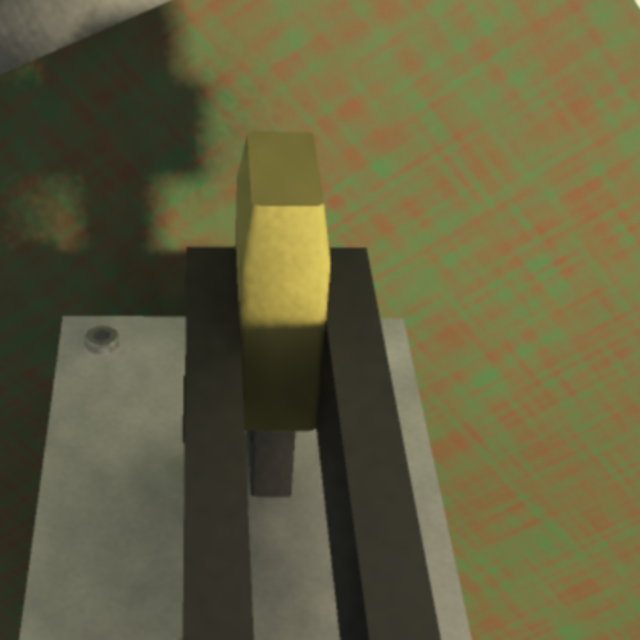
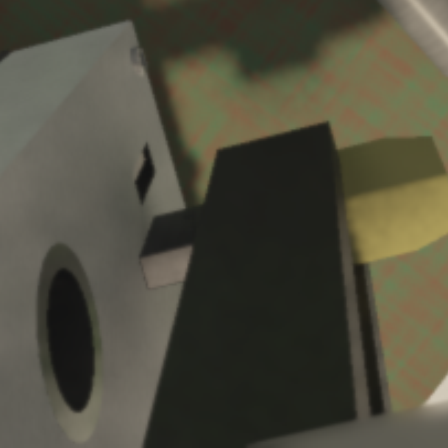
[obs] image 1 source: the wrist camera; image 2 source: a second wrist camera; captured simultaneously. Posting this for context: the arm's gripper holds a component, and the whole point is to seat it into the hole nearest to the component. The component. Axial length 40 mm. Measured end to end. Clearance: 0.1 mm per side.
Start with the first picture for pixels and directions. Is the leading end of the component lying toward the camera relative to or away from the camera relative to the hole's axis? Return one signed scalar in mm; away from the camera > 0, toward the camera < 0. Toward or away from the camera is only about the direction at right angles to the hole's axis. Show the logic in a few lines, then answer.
The first picture: tip at [268, 459], hole at [202, 408]
The second picture: tip at [150, 251], hole at [144, 172]
Let g be the gap along the axis, d the offset away from the first picture's camera, and s the offset to the right in the first picture
s ≈ 7.9 mm
In the first picture it looks -5.6 mm out along the axis: 0.73 g + 0.68 d - 0.02 s = -5.6
In the second picture it looks -1.3 mm out along the axis: 0.97 g + 0.24 d + 0.07 s = -1.3
Solving: g = 0.1 mm, d = -8.1 mm
=> -8.1
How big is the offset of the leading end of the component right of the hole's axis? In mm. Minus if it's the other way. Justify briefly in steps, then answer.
Tip at [268, 459], hole at [202, 408]
Gap along the axis ≈ 0.2 mm
Pushed straight in, it lands at [268, 460]
Its miss has a component of 67.1 px right
Scale that way ≈ 8.54 px/mm
Offset = 67.1 / 8.54 = 7.9 mm
=> 7.9
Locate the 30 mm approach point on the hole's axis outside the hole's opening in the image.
[205, 200]
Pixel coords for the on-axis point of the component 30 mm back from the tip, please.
[279, 246]
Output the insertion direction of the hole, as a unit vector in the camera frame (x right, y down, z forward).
[0.01, 0.83, 0.55]
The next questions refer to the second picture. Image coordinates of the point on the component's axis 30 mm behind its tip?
[373, 196]
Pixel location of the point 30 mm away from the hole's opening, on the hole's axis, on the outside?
[352, 119]
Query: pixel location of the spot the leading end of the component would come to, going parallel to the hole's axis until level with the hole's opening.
[149, 252]
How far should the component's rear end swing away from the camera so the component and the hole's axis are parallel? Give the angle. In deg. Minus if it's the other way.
0
